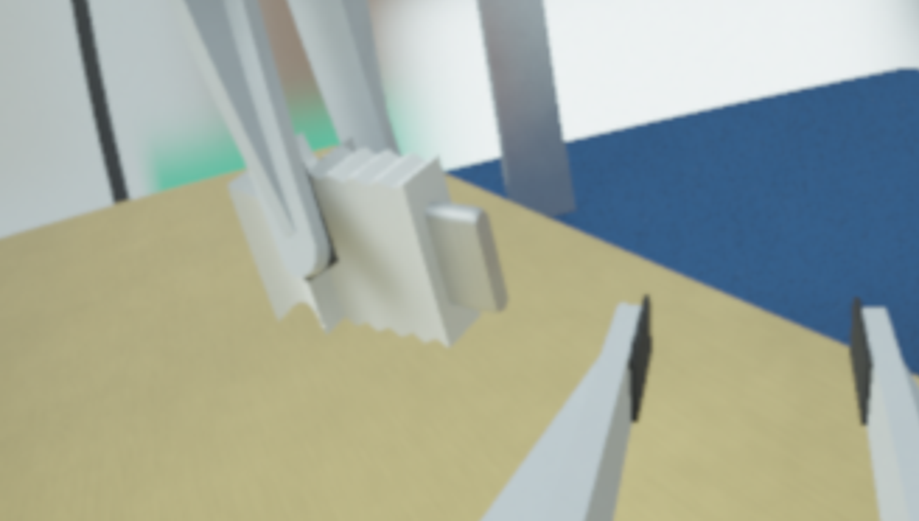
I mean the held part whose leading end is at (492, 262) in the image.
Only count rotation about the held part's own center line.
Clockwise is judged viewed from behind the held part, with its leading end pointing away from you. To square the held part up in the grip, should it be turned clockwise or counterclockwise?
counterclockwise
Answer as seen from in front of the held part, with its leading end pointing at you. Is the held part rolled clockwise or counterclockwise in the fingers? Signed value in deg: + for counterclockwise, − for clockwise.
+25.4
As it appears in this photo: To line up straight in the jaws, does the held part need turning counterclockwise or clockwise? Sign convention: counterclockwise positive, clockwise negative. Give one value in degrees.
-25.4
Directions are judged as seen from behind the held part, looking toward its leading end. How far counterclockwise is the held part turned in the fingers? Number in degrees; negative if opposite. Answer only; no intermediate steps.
-25.4
